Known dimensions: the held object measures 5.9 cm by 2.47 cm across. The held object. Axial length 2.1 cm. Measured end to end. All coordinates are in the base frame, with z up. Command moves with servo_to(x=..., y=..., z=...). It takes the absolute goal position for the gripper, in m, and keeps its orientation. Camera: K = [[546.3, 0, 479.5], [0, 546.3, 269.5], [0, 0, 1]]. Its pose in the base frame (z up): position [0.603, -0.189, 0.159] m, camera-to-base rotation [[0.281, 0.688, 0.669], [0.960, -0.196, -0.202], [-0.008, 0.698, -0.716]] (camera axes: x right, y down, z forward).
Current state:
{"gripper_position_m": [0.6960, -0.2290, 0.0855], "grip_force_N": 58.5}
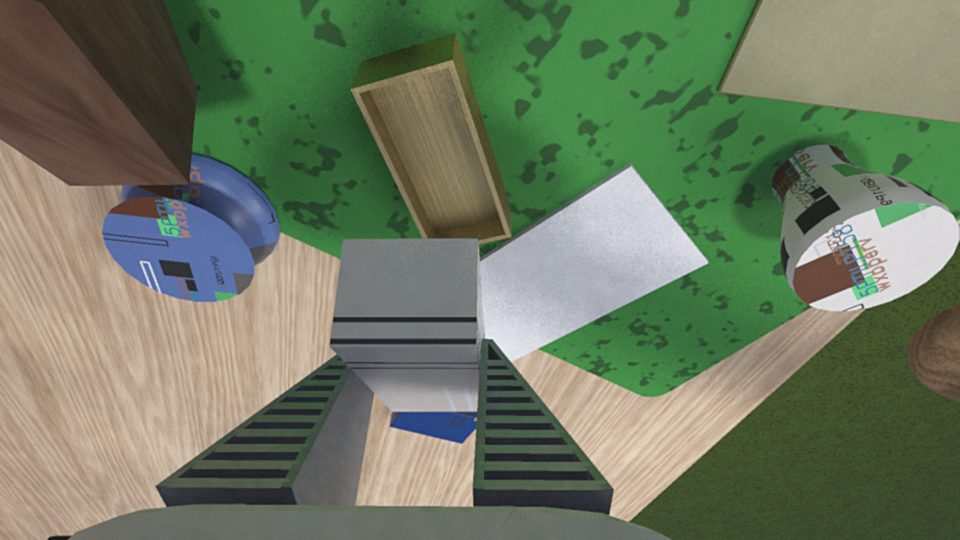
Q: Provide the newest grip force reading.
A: 58.5 N
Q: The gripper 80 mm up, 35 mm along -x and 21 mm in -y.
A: servo_to(x=0.6610, y=-0.2500, z=0.1655)
